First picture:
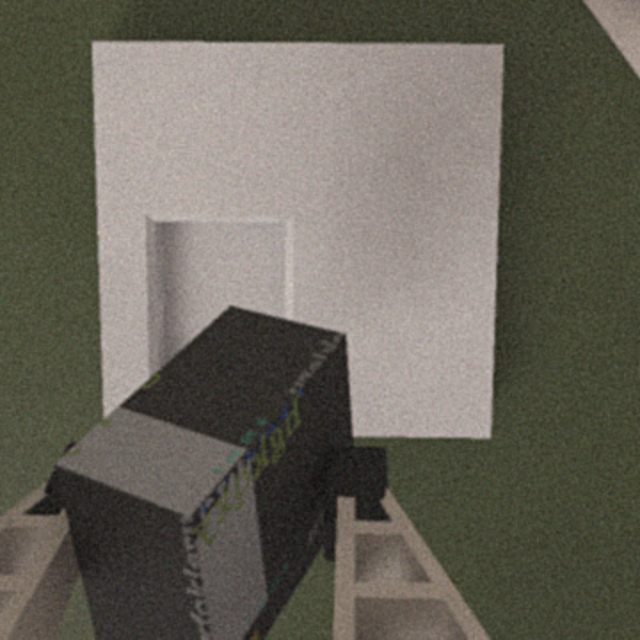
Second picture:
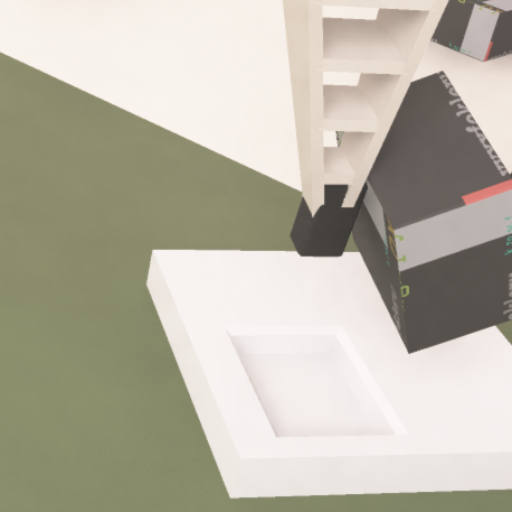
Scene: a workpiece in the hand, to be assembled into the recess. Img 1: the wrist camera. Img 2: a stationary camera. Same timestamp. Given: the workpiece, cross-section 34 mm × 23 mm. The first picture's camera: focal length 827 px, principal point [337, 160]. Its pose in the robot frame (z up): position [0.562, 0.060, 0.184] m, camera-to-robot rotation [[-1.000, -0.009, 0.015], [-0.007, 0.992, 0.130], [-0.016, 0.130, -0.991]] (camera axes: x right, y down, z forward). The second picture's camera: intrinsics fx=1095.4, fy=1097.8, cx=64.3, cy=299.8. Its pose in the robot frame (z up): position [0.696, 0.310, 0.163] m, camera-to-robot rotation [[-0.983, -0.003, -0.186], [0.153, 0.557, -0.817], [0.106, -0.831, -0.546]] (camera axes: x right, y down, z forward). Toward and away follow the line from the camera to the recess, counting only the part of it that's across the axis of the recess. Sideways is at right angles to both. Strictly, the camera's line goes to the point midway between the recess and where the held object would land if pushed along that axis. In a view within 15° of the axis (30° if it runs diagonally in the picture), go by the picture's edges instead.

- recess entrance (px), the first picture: [220, 312]
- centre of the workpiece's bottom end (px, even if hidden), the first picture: [295, 398]
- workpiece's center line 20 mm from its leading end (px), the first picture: [233, 473]
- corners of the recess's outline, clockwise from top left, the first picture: [153, 222], [284, 224], [285, 399], [157, 397]
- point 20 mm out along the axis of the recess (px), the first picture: [203, 344]
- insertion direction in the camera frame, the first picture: [0.02, -0.13, 0.99]
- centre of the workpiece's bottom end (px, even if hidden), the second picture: [430, 278]
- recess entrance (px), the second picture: [311, 377]
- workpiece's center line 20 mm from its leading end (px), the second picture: [425, 221]
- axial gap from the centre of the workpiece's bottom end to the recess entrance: 32 mm
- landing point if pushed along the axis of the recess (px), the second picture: [392, 390]
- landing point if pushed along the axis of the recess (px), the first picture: [305, 337]
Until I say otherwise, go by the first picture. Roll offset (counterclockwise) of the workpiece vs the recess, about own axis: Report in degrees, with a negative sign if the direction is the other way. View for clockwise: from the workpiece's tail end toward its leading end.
0.0
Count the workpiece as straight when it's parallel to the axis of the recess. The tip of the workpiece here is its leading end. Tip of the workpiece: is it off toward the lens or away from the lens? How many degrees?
Toward the lens, 23.8°
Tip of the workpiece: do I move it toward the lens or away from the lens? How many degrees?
Away from the lens, 23.8°
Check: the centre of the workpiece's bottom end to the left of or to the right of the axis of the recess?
right
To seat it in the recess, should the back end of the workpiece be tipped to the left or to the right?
right
